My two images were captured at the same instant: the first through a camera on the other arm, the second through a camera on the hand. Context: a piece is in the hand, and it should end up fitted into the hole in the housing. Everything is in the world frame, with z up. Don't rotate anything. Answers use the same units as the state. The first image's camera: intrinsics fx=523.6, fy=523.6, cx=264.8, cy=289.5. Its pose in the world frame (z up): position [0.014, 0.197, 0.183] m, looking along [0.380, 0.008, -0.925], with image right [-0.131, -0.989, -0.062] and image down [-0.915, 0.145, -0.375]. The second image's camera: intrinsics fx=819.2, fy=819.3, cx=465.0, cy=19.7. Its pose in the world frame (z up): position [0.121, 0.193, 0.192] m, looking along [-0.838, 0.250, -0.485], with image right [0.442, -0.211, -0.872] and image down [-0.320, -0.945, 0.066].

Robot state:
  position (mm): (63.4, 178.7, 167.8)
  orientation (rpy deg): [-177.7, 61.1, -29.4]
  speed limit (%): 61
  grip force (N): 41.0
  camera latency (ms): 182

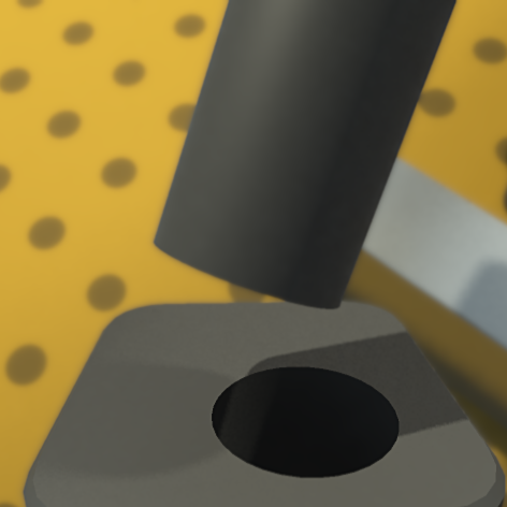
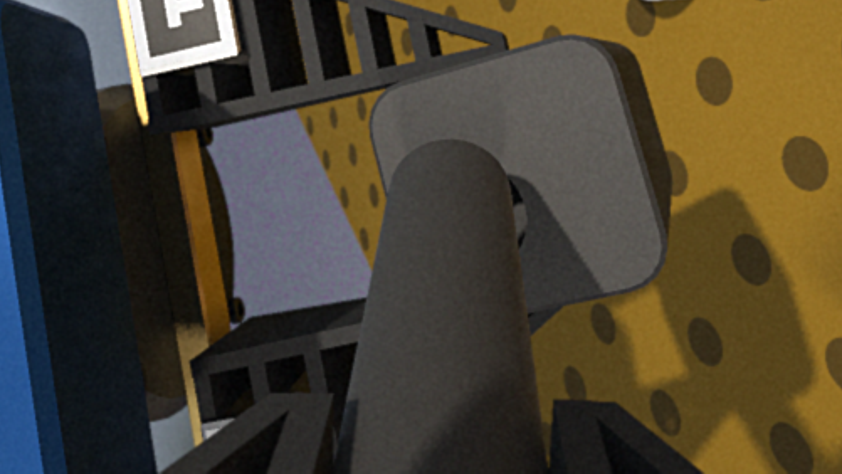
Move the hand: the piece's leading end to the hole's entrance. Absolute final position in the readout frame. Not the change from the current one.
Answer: (53.5, 175.9, 160.3)
